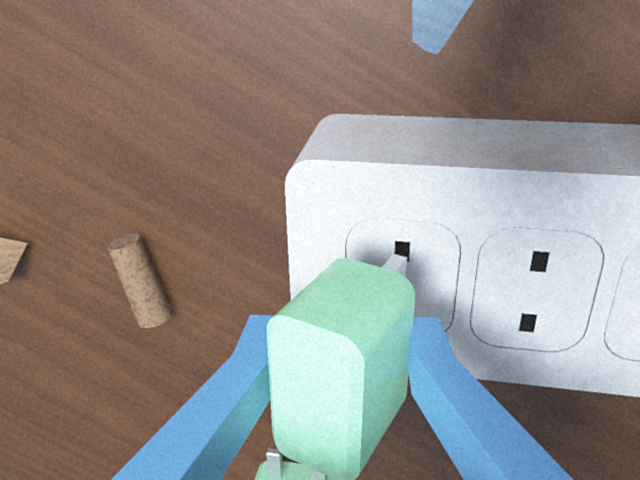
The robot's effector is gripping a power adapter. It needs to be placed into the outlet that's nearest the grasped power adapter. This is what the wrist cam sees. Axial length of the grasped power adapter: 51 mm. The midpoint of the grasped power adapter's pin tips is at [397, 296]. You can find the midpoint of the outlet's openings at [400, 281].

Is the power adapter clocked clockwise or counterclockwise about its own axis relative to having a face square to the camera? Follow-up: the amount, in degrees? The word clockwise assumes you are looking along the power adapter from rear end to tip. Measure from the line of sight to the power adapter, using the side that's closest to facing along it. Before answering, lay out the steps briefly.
Across its tip, its midline runs from [391, 295] to [404, 298]
Square to the camera, that would run from [392, 292] to [403, 301]
So it's rolled about 28° counterclockwise
Answer: Counterclockwise, 28°
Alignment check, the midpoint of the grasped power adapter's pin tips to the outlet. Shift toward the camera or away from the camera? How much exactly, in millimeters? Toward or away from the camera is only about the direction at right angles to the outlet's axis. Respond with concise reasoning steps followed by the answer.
Tip at [397, 296], outlet at [400, 281]
Gap along the axis ≈ 10.8 mm
Pushed straight in, it lands at [400, 277]
Its miss has a component of 4.6 px toward the camera
Scale that way ≈ 2.72 px/mm
Offset = 4.6 / 2.72 = 1.7 mm
Answer: Away, 1.7 mm
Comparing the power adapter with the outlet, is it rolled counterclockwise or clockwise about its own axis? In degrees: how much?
Clockwise, 1°
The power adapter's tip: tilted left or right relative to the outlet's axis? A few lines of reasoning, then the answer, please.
Tip at [397, 296]
50 mm back along its center line: [312, 404]
If it were straight, that would be at [381, 424]
The difference has a component of 72.5 px left
At about 4.49 px/mm, that's 72.5 / 4.49 = 16.1 mm
Its rear end leans asin(16.1 / 50) = 19° that way, so its tip points right
Answer: Right
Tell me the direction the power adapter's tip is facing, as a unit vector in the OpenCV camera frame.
[0.49, -0.41, 0.77]
